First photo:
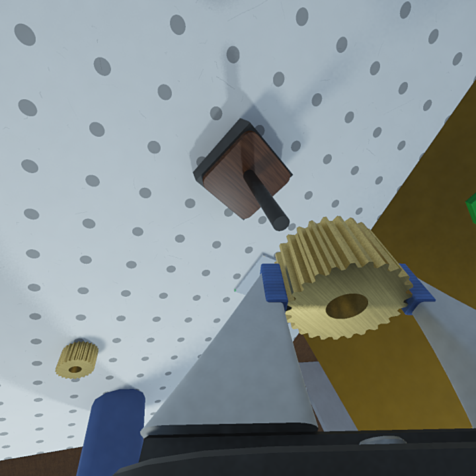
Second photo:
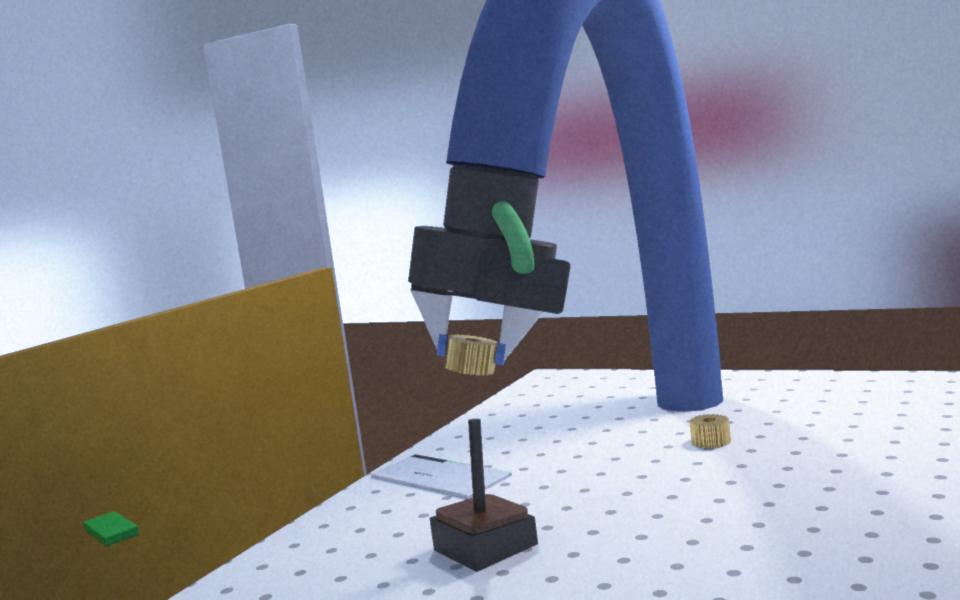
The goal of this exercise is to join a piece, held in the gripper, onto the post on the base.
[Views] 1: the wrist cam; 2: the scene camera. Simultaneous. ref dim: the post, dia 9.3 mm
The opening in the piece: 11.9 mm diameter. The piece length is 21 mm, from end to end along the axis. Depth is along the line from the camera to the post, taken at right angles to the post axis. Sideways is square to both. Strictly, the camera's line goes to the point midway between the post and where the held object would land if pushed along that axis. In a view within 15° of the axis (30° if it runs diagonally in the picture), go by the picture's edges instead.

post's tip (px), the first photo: [281, 223]
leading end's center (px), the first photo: [323, 257]
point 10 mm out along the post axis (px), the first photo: [288, 234]
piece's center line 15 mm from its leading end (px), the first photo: [338, 290]
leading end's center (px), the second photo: [469, 369]
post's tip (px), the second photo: [474, 420]
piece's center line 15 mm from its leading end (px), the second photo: [471, 348]
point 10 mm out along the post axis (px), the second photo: [473, 406]
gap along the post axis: 39.0 mm
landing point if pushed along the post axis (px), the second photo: [472, 423]
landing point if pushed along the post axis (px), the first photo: [283, 206]
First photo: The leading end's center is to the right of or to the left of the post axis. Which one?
right
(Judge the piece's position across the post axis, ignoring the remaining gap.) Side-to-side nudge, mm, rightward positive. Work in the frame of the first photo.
-6.0 mm
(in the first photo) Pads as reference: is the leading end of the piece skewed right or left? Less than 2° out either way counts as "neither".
neither
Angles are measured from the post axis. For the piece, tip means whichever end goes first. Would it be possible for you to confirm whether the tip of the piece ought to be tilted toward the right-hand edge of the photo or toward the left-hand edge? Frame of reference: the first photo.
It ought to be tilted toward the left-hand edge.
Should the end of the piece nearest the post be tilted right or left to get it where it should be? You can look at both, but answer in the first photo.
left
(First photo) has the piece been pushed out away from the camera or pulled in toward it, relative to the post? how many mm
pulled in toward the camera, 8.3 mm
